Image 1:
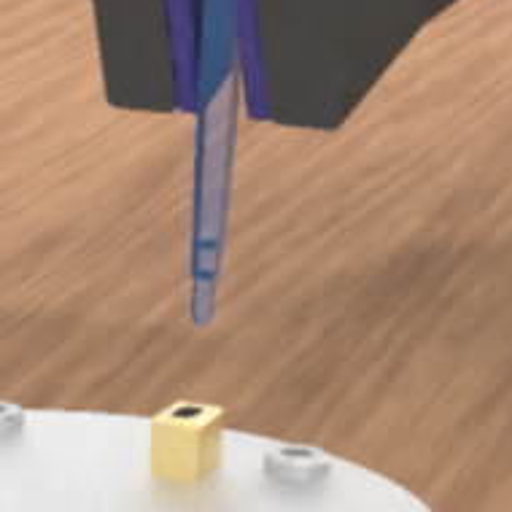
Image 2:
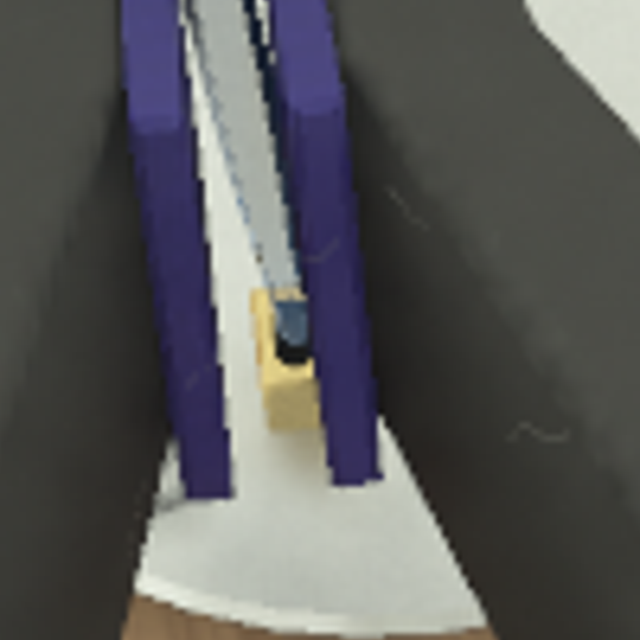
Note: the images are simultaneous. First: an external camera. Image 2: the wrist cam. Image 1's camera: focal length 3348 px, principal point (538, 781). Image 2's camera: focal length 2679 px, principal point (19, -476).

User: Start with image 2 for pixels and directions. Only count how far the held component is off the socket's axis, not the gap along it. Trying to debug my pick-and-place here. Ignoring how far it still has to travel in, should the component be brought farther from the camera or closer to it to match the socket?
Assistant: Farther
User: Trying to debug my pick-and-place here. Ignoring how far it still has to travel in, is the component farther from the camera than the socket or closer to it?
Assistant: Closer
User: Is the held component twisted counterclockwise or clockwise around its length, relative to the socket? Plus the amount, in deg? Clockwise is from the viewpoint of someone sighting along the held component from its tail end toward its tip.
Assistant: 12° counterclockwise
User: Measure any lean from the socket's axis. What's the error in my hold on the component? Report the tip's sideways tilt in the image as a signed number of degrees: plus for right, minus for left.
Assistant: 3°
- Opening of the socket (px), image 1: (187, 412)
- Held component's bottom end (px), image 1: (202, 324)
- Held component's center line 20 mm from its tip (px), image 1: (217, 118)
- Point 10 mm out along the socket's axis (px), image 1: (190, 311)
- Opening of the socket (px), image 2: (293, 333)
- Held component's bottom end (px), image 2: (293, 324)
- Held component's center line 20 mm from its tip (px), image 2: (253, 149)
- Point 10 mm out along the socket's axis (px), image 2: (281, 252)
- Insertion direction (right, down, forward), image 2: [0.14, 0.70, 0.70]
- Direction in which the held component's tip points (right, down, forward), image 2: [0.18, 0.69, 0.70]
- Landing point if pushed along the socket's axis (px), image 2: (302, 387)
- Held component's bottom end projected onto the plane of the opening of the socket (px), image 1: (199, 403)
